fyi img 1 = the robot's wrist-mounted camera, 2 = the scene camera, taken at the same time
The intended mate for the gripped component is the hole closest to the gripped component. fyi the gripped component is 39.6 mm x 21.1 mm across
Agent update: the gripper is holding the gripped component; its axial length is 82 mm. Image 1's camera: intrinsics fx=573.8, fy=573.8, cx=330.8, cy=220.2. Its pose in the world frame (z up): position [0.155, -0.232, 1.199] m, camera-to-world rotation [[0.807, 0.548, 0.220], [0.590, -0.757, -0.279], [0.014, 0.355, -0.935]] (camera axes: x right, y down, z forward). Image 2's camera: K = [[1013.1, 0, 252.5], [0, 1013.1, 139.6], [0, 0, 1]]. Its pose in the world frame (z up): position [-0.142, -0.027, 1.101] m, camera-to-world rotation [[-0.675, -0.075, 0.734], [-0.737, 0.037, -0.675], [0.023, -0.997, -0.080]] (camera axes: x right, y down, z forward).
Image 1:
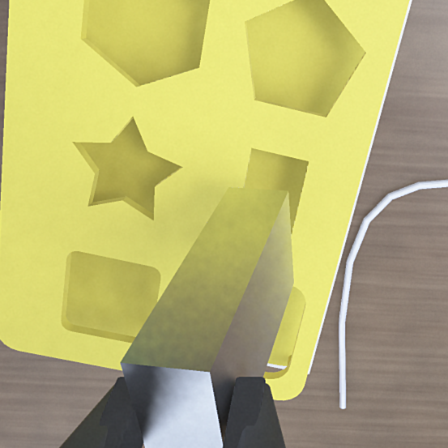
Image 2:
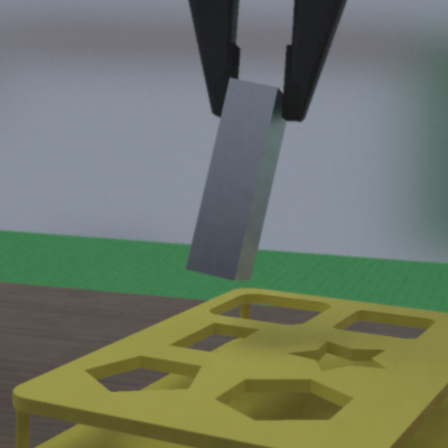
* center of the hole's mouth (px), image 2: (215, 337)

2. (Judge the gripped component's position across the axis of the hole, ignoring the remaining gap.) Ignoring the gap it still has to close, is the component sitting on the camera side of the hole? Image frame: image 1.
No

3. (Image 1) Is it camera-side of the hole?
No.
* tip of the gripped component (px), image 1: (262, 236)
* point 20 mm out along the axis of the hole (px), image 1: (265, 221)
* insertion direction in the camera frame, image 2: [-0.02, 1.00, 0.08]
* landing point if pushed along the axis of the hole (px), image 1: (269, 211)
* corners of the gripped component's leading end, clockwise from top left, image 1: (228, 187), (288, 190), (294, 282), (240, 278)
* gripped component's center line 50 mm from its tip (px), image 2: (245, 162)
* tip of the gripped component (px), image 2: (219, 274)
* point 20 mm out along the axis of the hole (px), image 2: (216, 291)
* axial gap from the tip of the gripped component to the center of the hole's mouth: 26.5 mm
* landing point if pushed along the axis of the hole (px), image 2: (218, 335)

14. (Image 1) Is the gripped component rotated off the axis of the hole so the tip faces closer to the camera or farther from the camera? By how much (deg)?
closer, 14°

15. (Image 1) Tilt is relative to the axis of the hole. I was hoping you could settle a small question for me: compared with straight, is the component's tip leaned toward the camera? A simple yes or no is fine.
Yes

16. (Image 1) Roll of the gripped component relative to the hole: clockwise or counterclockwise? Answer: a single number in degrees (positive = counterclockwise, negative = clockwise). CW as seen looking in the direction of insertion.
14

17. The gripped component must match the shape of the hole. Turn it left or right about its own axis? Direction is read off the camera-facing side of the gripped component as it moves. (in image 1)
right

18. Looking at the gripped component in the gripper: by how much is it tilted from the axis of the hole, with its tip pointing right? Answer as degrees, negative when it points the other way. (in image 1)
6

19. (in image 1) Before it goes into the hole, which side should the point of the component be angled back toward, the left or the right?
It should be angled back toward the left.
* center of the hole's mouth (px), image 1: (269, 203)
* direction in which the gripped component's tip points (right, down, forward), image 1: [0.15, -0.53, 0.83]
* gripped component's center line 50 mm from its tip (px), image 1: (219, 333)
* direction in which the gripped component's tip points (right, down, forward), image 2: [-0.22, 0.97, -0.09]

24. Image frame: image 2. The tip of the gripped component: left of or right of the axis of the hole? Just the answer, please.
right

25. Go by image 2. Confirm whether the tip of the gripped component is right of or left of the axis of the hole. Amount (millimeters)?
right, 1.1 mm

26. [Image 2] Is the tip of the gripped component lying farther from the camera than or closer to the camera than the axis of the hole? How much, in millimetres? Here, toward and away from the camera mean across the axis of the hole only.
farther, 3.4 mm

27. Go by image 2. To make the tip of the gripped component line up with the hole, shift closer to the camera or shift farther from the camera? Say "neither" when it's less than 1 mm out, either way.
closer

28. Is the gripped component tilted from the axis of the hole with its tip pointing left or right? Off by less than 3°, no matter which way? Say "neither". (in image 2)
left
